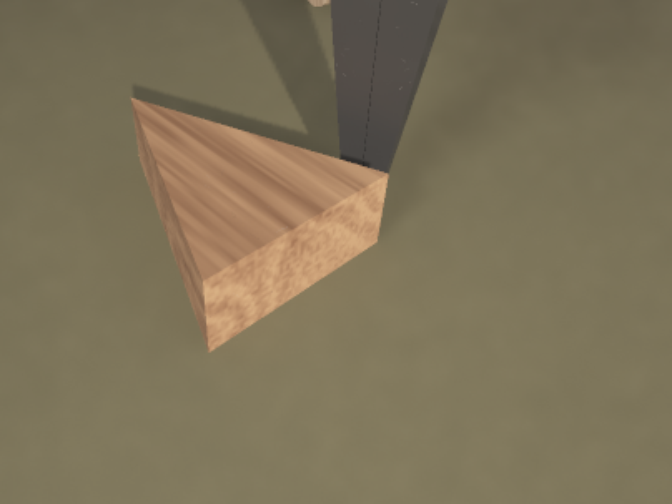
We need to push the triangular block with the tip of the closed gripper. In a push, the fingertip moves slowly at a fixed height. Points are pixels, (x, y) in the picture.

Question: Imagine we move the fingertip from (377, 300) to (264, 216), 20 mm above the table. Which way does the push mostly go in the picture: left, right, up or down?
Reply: left

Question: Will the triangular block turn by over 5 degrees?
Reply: No
